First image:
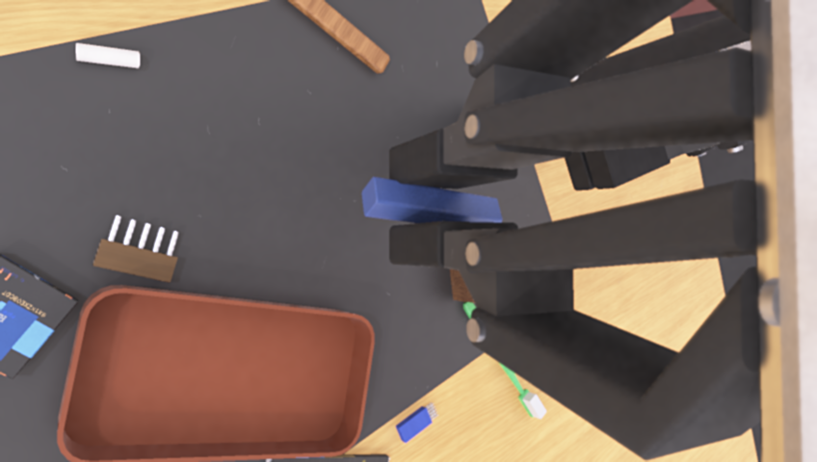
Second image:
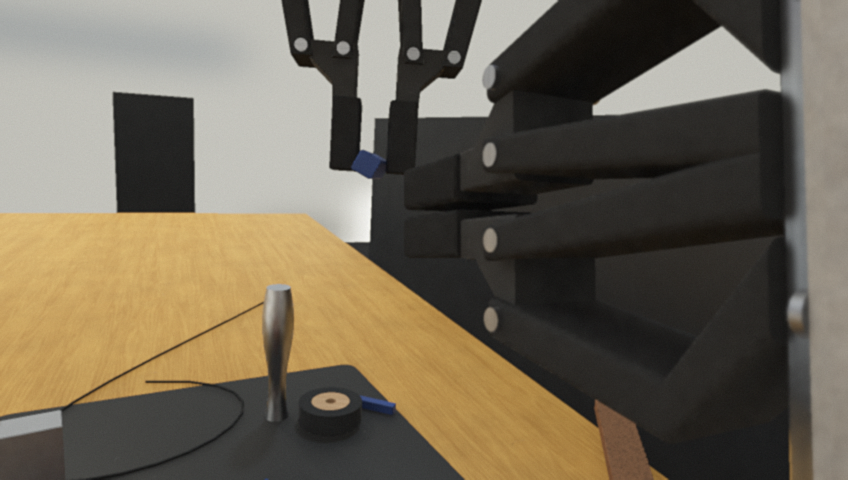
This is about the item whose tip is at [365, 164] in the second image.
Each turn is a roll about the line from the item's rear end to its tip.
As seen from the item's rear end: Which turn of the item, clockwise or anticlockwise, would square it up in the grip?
clockwise

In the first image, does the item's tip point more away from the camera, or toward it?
away
